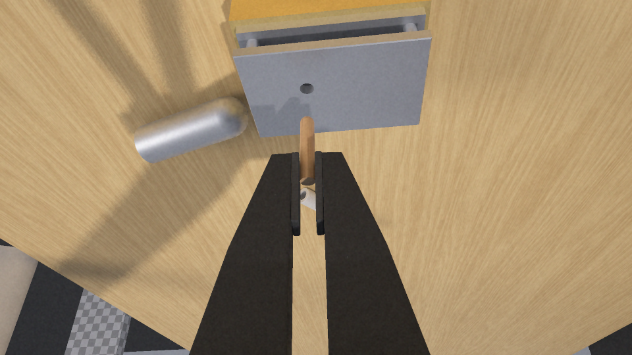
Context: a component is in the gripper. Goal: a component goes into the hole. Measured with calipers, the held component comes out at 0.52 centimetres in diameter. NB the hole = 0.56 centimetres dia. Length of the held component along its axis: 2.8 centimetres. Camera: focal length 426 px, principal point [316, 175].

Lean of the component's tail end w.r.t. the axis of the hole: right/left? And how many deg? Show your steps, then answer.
Leading end at [307, 118]
20 mm back along its center line: [307, 162]
If it were straight, that would be at [307, 162]
The difference has a component of 0.0 px left
At about 2.94 px/mm, that's 0.0 / 2.94 = 0.0 mm
Its tail end leans asin(0.0 / 20) = 0° that way
Answer: 0°
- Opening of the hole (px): [306, 88]
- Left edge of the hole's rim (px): [299, 88]
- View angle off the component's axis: 48°
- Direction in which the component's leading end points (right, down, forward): [-0.02, -0.83, 0.56]
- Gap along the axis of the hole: 16.1 mm
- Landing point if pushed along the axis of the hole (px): [306, 86]
